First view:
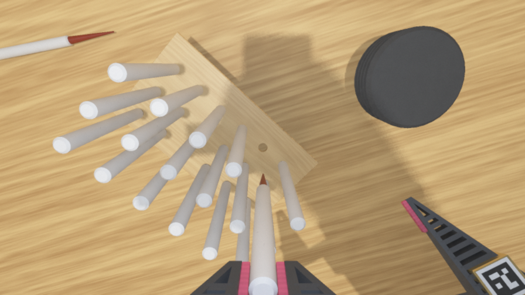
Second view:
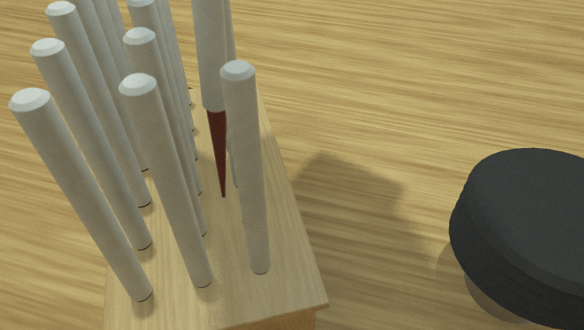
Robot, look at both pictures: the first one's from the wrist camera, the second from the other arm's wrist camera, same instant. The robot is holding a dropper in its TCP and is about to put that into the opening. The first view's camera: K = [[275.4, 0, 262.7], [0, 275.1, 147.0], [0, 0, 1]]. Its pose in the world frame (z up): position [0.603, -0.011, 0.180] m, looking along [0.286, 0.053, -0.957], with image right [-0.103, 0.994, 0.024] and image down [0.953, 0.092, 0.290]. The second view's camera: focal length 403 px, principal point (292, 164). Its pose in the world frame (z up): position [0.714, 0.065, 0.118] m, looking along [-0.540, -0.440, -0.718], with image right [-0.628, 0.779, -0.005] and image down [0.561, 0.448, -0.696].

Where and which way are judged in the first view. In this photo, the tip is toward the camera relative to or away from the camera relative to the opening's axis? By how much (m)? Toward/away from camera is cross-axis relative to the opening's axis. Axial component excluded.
Away, 0.010 m
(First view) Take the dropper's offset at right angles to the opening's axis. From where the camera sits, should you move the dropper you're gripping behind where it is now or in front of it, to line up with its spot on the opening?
In front
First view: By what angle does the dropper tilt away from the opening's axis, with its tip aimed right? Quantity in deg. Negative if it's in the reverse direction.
1
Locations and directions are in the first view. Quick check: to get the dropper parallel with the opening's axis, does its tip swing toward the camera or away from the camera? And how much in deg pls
Toward, 8°
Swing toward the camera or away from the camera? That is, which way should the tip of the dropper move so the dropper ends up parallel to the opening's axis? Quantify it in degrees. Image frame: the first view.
Toward, 8°
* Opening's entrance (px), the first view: (262, 147)
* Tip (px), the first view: (263, 174)
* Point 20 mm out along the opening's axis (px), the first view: (263, 157)
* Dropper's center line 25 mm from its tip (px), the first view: (263, 186)
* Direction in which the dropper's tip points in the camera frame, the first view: [0.00, -0.16, 0.99]
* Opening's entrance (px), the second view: (250, 220)
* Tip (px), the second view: (223, 196)
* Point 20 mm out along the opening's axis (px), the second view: (245, 183)
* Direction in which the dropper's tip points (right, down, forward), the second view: [-0.05, 0.78, 0.63]
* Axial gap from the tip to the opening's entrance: 0.023 m
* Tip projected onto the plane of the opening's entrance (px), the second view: (232, 239)
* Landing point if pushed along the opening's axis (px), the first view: (262, 161)
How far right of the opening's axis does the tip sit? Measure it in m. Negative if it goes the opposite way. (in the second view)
-0.007
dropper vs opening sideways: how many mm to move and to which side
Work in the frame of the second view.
7 mm, right
